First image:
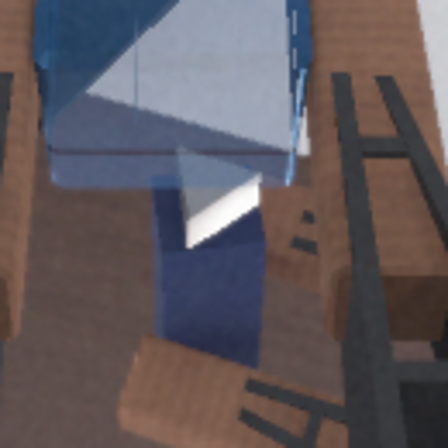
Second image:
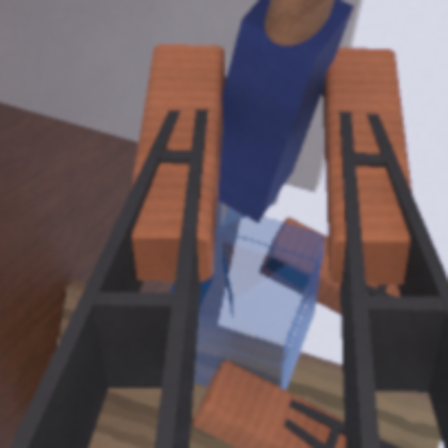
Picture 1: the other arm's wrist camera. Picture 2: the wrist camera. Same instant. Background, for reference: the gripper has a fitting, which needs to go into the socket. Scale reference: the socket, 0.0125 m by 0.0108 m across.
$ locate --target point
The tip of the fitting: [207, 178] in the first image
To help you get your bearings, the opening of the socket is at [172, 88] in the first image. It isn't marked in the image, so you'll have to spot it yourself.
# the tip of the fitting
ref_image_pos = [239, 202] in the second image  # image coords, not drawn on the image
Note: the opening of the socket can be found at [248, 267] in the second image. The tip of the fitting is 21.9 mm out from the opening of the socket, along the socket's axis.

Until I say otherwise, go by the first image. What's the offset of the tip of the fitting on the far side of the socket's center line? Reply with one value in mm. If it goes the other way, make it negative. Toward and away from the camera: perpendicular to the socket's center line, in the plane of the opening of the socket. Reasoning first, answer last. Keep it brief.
The first image: leading end at [207, 178], socket at [172, 88]
The second image: leading end at [239, 202], socket at [248, 267]
Let g be the gap along the axis, d the offset away from the first image's camera, and s the offset to the right in the first image
s ≈ 3.9 mm
In the first image it looks 9.8 mm out along the axis: 0.48 g - 0.88 d + 0.02 s = 9.8
In the second image it looks 9.9 mm out along the axis: 0.58 g + 0.24 d - 0.78 s = 9.9
Solving: g = 21.9 mm, d = 0.9 mm
Final answer: 0.9

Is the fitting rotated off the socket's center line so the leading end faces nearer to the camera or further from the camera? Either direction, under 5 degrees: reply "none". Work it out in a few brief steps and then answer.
Leading end at [207, 178]
30 mm back along its center line: [206, 318]
If it were straight, that would be at [203, 280]
The difference has a component of 39.4 px nearer to the camera
At about 7.6 px/mm, that's 39.4 / 7.6 = 5.2 mm
Its back end leans asin(5.2 / 30) = 10° that way, so its leading end points further from the camera
Final answer: Further

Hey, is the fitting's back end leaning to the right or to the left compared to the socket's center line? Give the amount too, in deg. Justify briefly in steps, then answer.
Leading end at [207, 178]
30 mm back along its center line: [206, 318]
If it were straight, that would be at [203, 280]
The difference has a component of 3.6 px to the right
At about 7.97 px/mm, that's 3.6 / 7.97 = 0.5 mm
Its back end leans asin(0.5 / 30) = 1° that way, so its leading end points to the left
Final answer: Right, 1 degree

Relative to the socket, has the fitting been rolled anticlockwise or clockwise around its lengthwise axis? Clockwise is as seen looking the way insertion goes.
Clockwise
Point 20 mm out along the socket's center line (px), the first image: [172, 176]
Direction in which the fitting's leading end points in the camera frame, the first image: [-0.01, -0.68, -0.73]
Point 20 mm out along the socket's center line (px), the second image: [251, 193]
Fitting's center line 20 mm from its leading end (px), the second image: [264, 122]
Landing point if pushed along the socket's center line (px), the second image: [236, 284]
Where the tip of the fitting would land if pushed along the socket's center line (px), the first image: [211, 82]
